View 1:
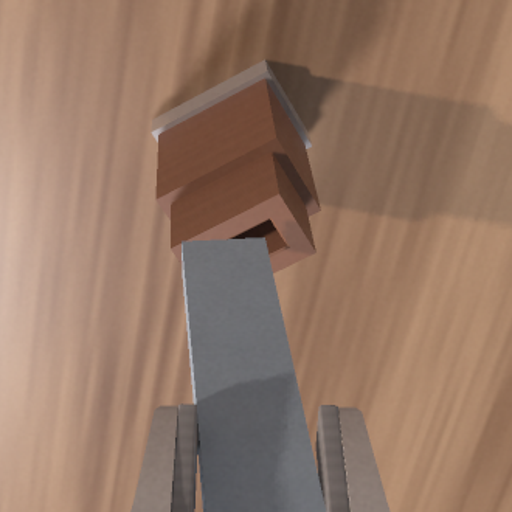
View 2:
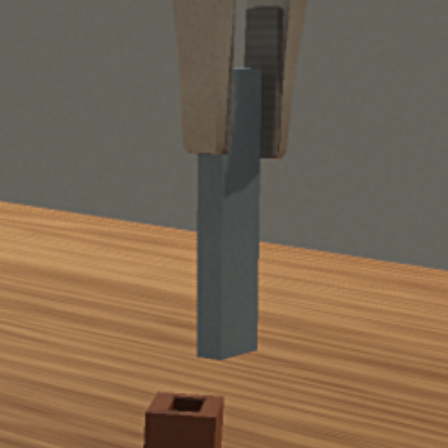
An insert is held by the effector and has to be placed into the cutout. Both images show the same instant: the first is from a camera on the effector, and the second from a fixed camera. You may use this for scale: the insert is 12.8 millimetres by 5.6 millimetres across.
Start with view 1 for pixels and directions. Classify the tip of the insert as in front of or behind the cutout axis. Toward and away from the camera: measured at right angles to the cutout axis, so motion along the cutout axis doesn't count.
In front
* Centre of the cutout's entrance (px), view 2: (186, 404)

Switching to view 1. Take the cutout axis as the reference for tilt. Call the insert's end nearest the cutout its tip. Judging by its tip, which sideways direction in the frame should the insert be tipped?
Right

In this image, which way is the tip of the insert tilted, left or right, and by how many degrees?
Left, 3 degrees
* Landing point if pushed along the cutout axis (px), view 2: (224, 406)
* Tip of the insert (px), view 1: (223, 254)
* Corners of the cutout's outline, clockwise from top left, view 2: (174, 396), (204, 398), (198, 412), (166, 409)
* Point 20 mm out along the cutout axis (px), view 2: (191, 301)
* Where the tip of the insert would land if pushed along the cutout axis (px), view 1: (220, 218)

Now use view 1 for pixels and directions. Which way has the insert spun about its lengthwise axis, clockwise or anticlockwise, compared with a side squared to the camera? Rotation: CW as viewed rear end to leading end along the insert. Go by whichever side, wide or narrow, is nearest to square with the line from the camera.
Clockwise

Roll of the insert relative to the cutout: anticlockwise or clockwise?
Clockwise
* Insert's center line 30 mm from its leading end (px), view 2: (228, 197)
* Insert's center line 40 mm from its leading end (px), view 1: (253, 448)

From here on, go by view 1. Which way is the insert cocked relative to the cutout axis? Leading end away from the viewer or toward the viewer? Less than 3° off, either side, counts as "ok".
ok

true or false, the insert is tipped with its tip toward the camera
true
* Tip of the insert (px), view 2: (227, 353)
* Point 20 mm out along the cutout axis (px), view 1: (251, 325)
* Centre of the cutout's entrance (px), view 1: (243, 250)

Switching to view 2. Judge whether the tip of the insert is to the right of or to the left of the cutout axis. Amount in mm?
Right, 7 mm

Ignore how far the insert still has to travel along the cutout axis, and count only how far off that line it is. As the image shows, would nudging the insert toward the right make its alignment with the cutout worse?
Yes

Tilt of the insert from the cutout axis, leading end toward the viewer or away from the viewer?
Away

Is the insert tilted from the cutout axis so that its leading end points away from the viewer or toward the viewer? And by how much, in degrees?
Away, 2°
